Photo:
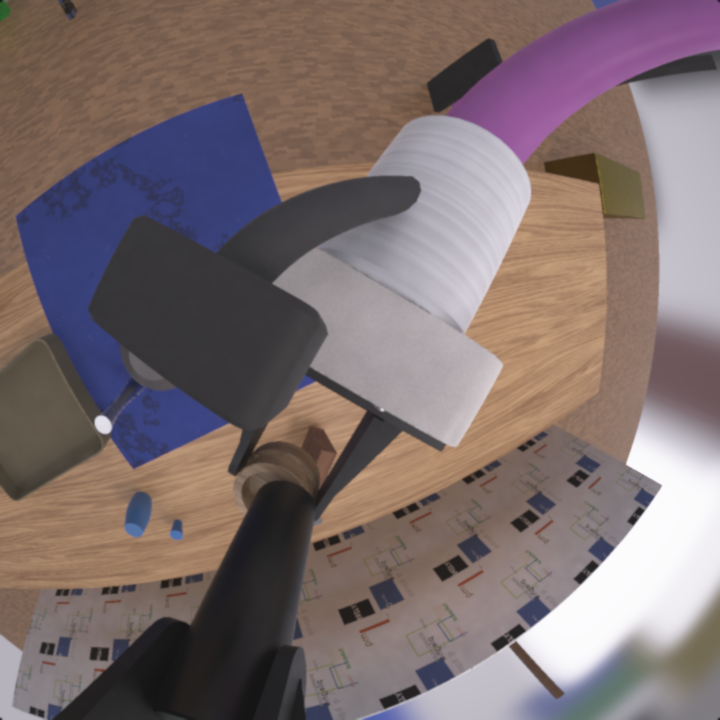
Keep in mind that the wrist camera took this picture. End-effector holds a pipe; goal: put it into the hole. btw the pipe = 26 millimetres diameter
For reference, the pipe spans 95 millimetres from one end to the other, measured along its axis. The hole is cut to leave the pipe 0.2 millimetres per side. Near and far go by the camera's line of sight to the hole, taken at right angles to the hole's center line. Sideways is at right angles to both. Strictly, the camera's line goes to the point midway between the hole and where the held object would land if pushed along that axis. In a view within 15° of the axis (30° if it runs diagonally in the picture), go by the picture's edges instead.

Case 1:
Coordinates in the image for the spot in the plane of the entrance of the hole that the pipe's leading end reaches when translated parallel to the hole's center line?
(286,502)
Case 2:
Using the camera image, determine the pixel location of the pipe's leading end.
(285,506)
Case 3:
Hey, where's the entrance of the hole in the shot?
(269,499)
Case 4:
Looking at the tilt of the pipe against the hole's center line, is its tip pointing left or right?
Left
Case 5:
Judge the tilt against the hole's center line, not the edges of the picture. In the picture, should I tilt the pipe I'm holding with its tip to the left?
No
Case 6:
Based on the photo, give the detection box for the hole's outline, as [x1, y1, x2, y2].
[241, 472, 299, 524]
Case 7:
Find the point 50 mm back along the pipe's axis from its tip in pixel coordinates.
(254,597)
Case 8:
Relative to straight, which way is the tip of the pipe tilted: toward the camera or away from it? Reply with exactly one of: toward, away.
toward
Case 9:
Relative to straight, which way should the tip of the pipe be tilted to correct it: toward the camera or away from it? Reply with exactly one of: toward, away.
away
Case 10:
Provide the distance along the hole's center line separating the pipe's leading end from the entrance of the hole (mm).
3.2 mm
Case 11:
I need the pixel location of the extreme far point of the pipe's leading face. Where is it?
(274,526)
